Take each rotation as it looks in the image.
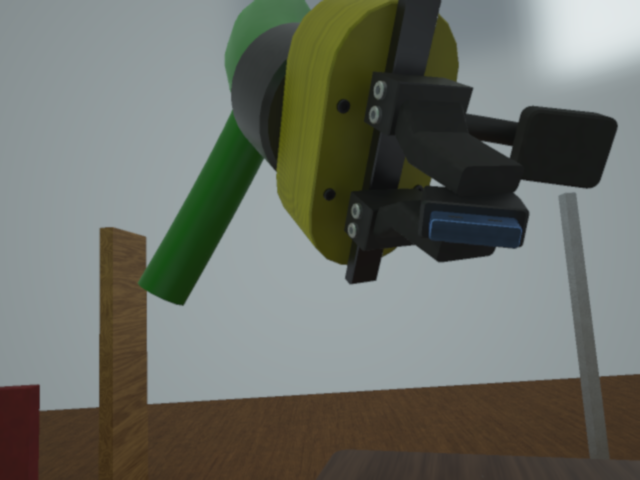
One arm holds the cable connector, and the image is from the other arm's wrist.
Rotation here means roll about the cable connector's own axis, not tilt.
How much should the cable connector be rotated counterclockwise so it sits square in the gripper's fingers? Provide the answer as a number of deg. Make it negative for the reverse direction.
-8
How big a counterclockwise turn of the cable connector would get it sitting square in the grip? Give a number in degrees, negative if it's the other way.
-8
